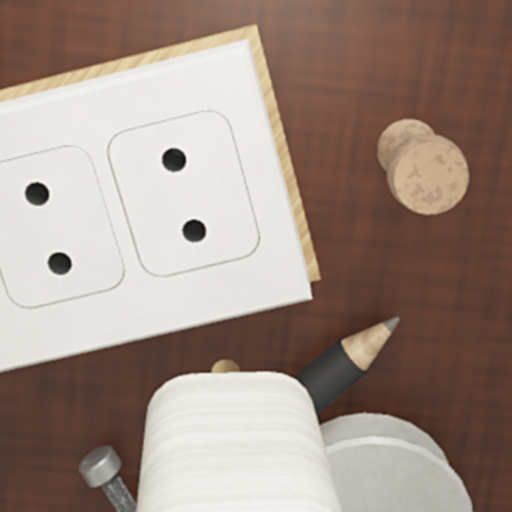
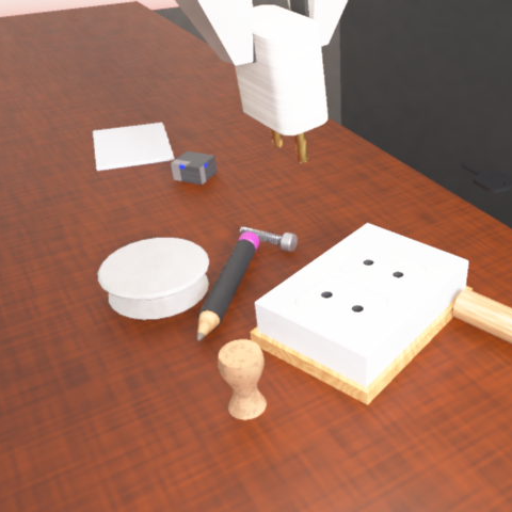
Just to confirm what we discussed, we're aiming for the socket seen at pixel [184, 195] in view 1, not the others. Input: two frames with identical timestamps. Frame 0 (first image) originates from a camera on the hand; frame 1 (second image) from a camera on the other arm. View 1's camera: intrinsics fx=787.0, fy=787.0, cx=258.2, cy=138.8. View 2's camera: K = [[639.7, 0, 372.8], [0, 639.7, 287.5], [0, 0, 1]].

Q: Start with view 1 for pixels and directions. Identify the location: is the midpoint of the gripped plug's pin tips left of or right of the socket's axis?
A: Right
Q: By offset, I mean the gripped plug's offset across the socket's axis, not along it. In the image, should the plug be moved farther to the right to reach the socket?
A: No
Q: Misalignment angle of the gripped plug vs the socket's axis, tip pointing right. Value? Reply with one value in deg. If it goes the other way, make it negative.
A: -5
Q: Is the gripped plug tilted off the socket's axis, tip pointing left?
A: Yes
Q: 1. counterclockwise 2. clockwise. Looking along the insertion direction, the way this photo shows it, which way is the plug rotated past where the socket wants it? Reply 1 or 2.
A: 2
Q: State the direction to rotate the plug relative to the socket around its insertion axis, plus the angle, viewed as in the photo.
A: counterclockwise, 15°
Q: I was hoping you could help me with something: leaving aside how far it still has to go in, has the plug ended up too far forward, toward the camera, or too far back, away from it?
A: back
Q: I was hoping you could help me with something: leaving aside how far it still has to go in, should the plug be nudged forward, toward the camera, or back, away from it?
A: forward
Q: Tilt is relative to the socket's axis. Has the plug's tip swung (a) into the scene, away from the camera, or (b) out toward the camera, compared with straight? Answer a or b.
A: a
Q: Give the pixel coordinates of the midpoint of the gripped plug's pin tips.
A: [225, 426]
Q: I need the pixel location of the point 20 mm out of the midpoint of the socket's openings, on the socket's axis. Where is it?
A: [175, 220]
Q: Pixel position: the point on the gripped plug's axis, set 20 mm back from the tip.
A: [230, 508]
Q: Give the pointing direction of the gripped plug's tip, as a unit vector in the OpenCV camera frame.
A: [-0.08, -0.20, 0.98]
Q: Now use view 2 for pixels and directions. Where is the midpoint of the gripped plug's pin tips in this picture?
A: [290, 153]
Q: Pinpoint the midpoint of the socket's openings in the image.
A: [341, 301]
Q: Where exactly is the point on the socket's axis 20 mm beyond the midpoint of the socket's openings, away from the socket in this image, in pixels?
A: [341, 267]
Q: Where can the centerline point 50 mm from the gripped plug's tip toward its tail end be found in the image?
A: [272, 32]
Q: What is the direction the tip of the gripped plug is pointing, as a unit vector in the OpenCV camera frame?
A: [0.05, 0.77, 0.64]
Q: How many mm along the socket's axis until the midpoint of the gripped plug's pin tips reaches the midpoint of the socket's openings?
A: 76.6 mm
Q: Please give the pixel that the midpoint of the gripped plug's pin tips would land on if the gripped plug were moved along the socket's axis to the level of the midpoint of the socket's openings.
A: [299, 297]
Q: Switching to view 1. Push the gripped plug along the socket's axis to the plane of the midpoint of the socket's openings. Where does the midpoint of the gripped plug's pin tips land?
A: [240, 255]
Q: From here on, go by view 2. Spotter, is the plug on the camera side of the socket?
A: No
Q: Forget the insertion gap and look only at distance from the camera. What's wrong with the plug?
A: Too far from the camera.
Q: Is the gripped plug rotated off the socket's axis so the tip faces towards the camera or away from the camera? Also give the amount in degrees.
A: Away, 4 degrees
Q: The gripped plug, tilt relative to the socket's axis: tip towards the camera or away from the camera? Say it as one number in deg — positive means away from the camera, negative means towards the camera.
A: 4
